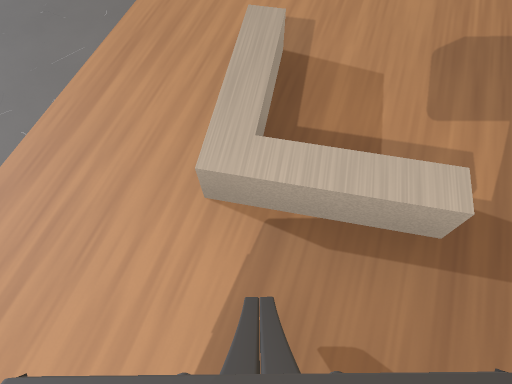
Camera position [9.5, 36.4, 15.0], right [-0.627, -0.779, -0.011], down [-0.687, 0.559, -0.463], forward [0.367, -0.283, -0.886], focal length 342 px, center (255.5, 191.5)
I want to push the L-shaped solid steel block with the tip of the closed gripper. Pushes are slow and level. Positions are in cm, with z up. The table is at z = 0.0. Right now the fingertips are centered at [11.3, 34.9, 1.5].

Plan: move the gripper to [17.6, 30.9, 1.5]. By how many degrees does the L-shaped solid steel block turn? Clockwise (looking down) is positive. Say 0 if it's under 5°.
14

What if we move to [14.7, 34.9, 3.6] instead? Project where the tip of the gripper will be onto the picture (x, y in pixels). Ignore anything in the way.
[201, 217]

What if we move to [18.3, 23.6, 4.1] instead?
[350, 22]
